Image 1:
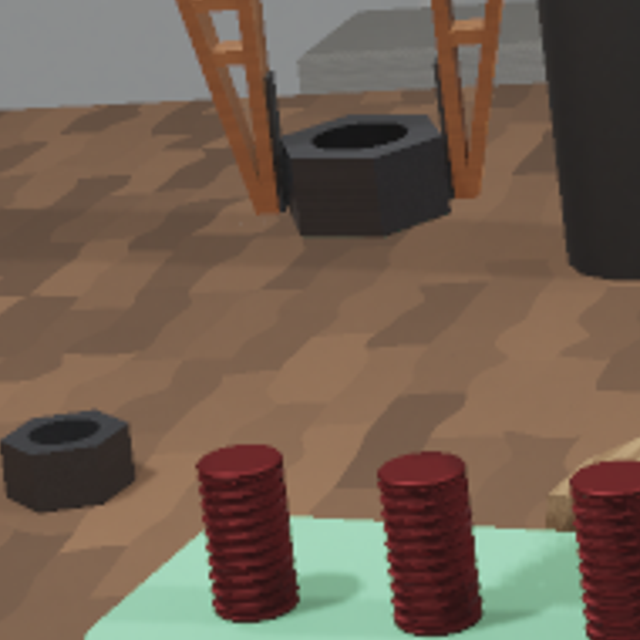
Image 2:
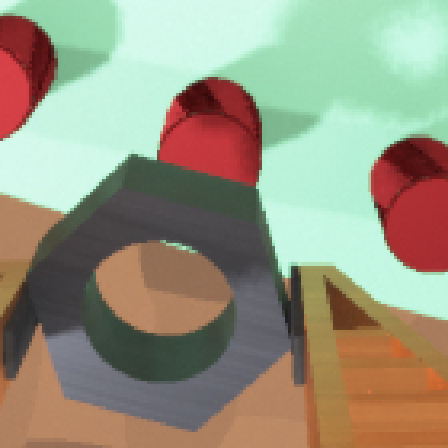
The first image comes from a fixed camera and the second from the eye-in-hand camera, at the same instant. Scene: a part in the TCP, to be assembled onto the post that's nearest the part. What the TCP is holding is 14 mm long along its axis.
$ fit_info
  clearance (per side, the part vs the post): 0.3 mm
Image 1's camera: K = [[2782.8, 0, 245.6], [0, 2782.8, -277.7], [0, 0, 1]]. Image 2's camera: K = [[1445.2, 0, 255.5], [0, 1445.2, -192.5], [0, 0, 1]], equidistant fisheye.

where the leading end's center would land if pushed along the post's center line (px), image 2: (185, 173)
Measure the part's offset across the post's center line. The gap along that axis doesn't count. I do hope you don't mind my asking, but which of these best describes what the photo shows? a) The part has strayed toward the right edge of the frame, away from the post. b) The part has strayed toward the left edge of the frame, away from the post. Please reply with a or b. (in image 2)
b
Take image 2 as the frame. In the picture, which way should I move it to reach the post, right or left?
right
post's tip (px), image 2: (208, 163)
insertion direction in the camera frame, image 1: [0.12, 0.99, 0.08]
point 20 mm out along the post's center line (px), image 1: (407, 353)
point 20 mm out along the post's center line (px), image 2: (204, 199)
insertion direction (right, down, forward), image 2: [0.00, 0.00, 1.00]
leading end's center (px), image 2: (166, 270)
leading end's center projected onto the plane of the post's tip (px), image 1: (399, 471)
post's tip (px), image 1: (421, 466)
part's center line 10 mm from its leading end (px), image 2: (160, 301)
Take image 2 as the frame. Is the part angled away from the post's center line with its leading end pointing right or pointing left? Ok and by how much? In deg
0 degrees
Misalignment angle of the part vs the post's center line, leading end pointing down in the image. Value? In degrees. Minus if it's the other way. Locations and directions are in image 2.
-2
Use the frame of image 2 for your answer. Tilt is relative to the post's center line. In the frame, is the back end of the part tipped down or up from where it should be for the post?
down
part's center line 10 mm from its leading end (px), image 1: (362, 156)
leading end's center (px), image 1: (369, 213)
